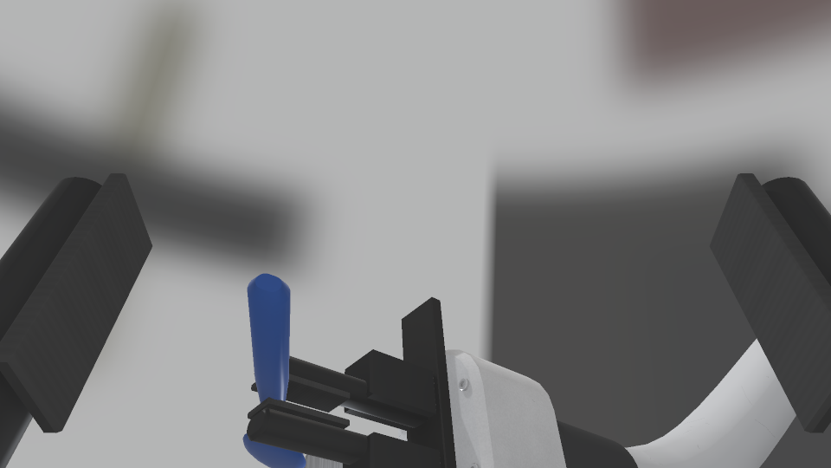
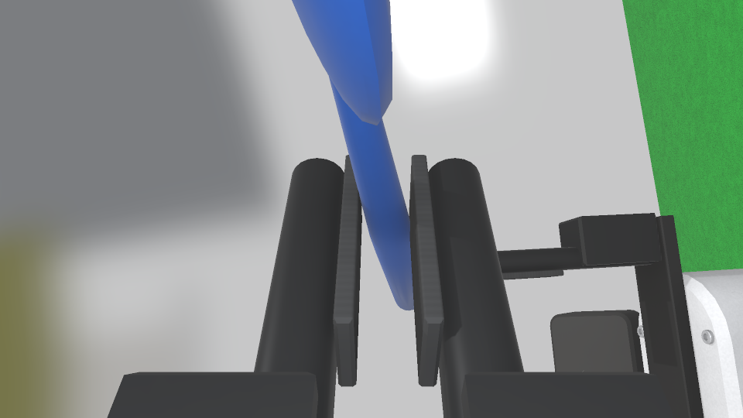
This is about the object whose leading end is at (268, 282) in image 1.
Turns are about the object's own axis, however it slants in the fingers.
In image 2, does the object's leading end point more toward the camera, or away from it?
Away

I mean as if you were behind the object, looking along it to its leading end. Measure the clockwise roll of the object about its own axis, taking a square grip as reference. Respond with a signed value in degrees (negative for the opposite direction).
-19

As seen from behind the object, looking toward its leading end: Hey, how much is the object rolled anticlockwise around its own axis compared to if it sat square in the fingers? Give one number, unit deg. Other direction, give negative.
19

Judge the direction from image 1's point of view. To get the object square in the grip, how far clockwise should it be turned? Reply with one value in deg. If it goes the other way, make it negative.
-19

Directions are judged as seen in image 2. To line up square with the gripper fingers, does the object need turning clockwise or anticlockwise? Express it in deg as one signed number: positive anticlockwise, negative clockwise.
-19
